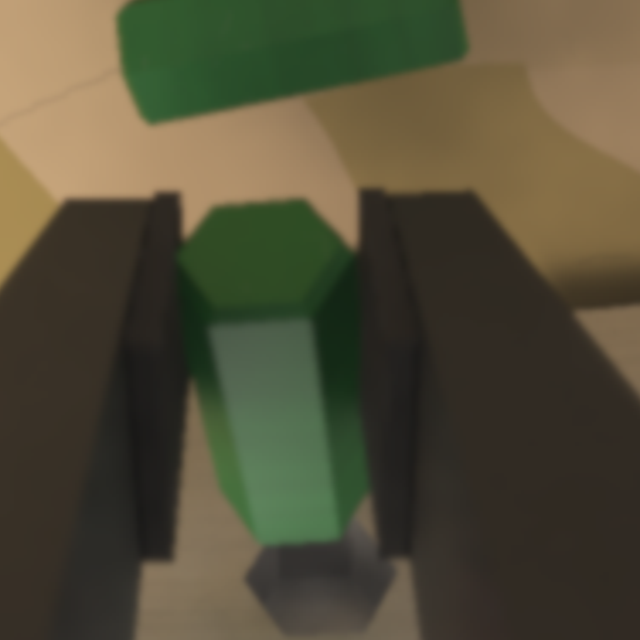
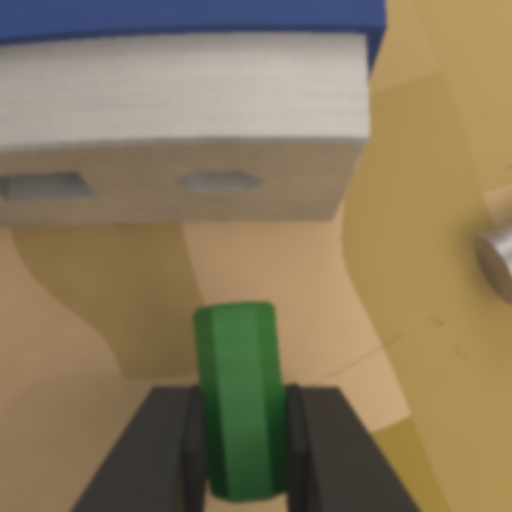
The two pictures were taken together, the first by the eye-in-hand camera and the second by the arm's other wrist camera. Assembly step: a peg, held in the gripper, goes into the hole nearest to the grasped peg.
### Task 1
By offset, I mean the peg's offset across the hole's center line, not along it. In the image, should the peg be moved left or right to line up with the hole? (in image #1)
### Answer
Right
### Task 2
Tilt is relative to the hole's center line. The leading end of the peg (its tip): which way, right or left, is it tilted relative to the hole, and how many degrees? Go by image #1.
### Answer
Right, 5°
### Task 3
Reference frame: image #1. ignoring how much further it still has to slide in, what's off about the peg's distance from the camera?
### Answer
it's too close
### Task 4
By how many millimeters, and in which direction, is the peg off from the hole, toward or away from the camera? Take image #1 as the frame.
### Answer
2 mm toward the camera
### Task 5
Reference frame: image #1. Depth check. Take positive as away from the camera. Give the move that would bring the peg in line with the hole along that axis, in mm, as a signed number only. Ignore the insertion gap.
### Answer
+2
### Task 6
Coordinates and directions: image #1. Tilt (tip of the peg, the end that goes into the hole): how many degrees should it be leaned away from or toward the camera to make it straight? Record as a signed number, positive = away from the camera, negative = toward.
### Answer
2°
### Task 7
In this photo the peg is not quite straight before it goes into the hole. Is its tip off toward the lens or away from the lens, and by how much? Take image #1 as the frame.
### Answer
Toward the lens, 2°
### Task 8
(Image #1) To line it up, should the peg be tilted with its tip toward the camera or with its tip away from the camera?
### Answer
Tilt it 2° with its tip away from the camera.
